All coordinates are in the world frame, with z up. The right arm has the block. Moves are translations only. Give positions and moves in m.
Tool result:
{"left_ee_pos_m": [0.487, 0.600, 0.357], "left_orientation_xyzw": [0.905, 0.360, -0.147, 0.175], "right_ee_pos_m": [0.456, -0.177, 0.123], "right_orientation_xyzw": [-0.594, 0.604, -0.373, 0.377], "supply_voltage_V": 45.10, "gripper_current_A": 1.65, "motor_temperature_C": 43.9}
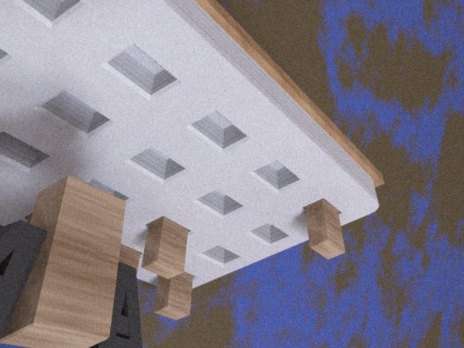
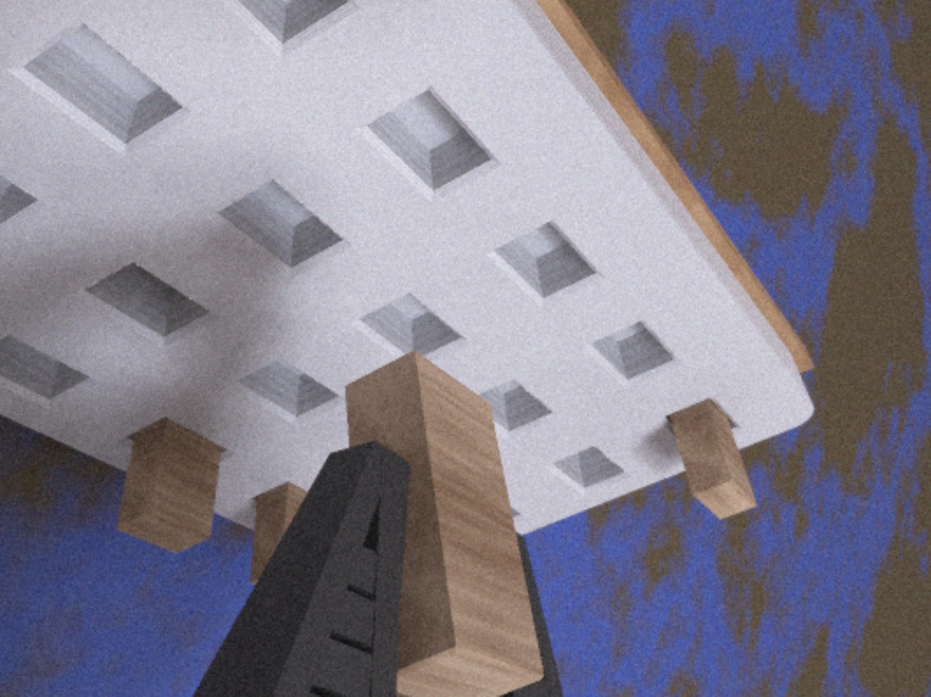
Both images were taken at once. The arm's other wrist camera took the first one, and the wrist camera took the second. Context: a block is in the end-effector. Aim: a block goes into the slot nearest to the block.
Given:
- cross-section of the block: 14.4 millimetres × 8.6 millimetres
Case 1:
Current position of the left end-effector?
[0.487, 0.600, 0.357]
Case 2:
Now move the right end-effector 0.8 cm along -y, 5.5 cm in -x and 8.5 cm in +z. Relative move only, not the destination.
[-0.055, -0.008, 0.085]
